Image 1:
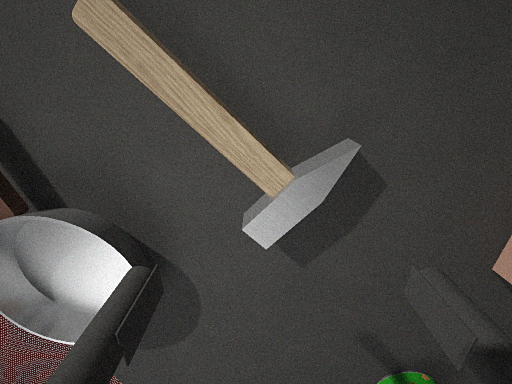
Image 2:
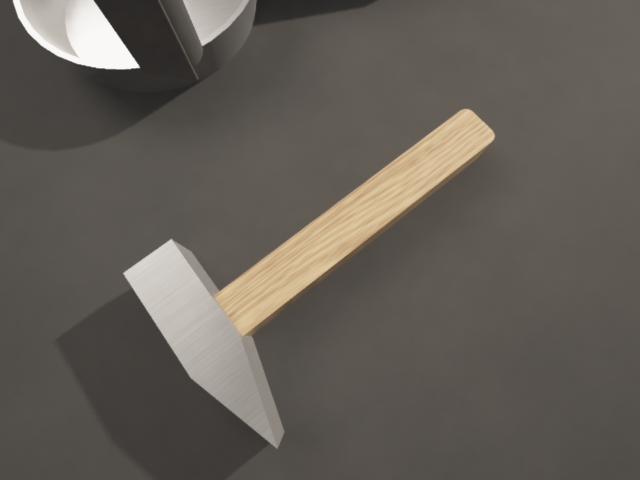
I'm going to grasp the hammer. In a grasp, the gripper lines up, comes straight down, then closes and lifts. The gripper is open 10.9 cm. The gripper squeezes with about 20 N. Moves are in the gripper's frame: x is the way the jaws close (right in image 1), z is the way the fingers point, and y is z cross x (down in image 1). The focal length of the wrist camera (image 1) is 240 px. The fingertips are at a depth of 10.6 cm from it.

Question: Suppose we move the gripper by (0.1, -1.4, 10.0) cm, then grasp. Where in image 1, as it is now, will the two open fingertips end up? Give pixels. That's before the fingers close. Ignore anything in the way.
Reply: (207, 174) and (343, 174)

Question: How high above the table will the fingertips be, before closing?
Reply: 2.1 cm

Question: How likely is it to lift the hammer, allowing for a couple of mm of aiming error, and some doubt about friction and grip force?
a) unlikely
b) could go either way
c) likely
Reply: b

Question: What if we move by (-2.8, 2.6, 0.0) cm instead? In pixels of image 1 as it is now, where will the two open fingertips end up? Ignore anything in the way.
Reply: (114, 319) and (337, 321)

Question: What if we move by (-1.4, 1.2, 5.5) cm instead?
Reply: (174, 233) and (335, 233)

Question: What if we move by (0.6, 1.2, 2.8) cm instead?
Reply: (193, 260) and (385, 261)
